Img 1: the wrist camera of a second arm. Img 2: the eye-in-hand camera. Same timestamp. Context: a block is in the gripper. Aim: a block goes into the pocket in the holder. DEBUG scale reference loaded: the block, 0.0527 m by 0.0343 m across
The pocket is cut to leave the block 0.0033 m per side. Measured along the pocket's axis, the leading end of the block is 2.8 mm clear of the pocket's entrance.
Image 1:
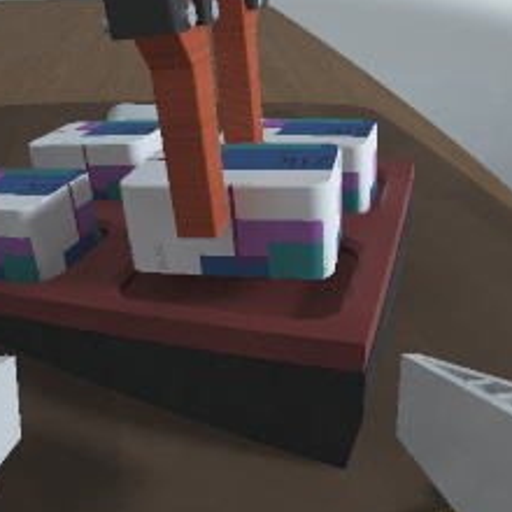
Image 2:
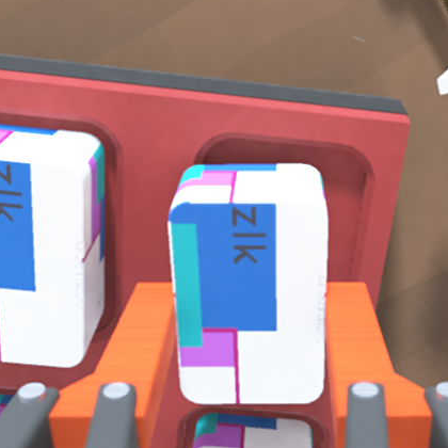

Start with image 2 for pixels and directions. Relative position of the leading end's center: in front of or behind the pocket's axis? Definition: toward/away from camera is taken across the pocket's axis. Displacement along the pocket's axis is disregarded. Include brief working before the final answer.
Image 2: leading end at [253, 263], pocket at [275, 256]
Image 1: leading end at [241, 246], pocket at [240, 265]
Let g be the gap along the axis, d the offset away from image 2's camera, and s the offset to the right in image 2
s ≈ -5.4 mm
In image 2 it looks 1.9 mm out along the axis: 0.42 g + 0.91 d + 0.03 s = 1.9
In image 1 it looks 5.0 mm out along the axis: 0.89 g + 0.15 d - 0.43 s = 5.0
Solving: g = 2.8 mm, d = 1.0 mm
Final answer: Behind
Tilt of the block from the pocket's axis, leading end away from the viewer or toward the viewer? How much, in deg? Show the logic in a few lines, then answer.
Leading end at [253, 263]
20 mm back along its center line: [250, 300]
If it were straight, that would be at [250, 300]
The difference has a component of 0.0 px toward the viewer
At about 3.79 px/mm, that's 0.0 / 3.79 = 0.0 mm
Its tail end leans asin(0.0 / 20) = 0° that way
Final answer: 0 degrees
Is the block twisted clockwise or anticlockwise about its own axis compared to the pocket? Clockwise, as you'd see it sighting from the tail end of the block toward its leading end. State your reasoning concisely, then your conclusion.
Across its leading end, its midline runs from [186, 263] to [320, 263]
Matched to the pocket, that would run from [186, 257] to [320, 270]
So it's rolled about 6° anticlockwise
Final answer: Anticlockwise
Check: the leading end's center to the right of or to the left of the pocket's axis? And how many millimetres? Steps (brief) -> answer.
Leading end at [253, 263], pocket at [275, 256]
Gap along the axis ≈ 2.8 mm
Pushed straight in, it lands at [253, 259]
Its miss has a component of 20.9 px to the left
Scale that way ≈ 3.88 px/mm
Offset = 20.9 / 3.88 = 5.4 mm
Final answer: 5.4 mm left
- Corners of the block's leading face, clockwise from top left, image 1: [172, 219], [343, 223], [332, 281], [128, 272]
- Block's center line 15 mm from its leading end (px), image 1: [236, 195]
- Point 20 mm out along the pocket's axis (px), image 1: [233, 194]
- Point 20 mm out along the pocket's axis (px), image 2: [274, 292]
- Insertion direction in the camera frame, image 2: [-0.01, -0.46, 0.89]
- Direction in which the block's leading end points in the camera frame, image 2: [-0.01, -0.46, 0.89]
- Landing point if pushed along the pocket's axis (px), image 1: [242, 255]
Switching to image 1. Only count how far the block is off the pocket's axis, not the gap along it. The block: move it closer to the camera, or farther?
Closer
